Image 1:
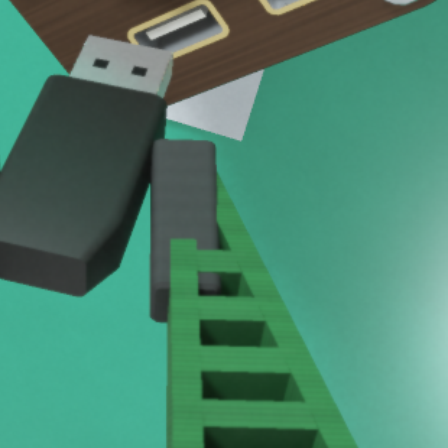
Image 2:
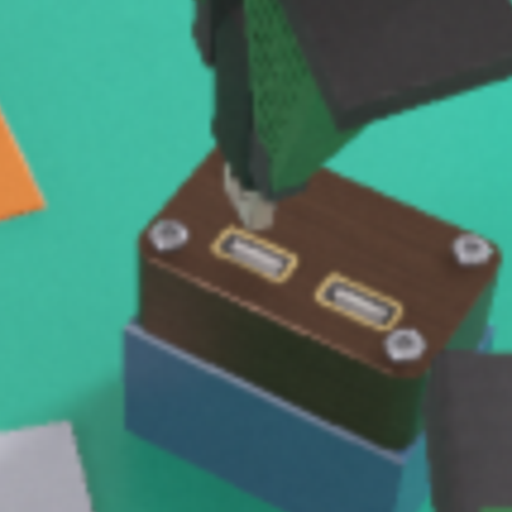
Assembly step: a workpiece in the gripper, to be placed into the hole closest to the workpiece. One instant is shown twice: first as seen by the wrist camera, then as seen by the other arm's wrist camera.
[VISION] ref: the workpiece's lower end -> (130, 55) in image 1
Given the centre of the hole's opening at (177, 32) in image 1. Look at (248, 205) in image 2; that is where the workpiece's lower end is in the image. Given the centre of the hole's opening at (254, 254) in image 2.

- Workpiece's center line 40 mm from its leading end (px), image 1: (40, 265)
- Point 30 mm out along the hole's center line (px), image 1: (121, 174)
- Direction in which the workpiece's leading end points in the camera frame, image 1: [0.25, -0.67, 0.70]
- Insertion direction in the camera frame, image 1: [0.25, -0.67, 0.70]
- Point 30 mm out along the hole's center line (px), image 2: (264, 131)
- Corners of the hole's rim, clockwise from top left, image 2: (231, 230), (293, 259), (278, 278), (215, 249)
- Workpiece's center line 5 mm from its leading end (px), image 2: (249, 185)
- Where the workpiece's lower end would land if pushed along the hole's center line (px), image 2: (246, 234)
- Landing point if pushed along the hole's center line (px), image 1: (143, 24)
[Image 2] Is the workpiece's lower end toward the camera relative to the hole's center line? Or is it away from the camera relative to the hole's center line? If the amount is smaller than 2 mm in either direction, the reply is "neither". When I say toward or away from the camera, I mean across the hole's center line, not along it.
Away
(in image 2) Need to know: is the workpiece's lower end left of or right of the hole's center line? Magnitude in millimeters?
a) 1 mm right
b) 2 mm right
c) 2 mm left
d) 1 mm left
c
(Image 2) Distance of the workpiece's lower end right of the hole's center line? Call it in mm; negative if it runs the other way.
-2
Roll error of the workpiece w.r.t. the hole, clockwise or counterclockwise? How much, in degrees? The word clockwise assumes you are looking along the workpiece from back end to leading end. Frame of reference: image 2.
Clockwise, 38 degrees
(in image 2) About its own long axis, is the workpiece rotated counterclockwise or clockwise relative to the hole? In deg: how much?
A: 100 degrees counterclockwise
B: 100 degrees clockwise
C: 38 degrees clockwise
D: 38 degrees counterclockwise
C
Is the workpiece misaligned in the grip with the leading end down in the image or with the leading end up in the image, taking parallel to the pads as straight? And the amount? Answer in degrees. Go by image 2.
Unclear from this view: probably between 5 degrees down and 37 degrees down. I'd look again from closer, or from another side.
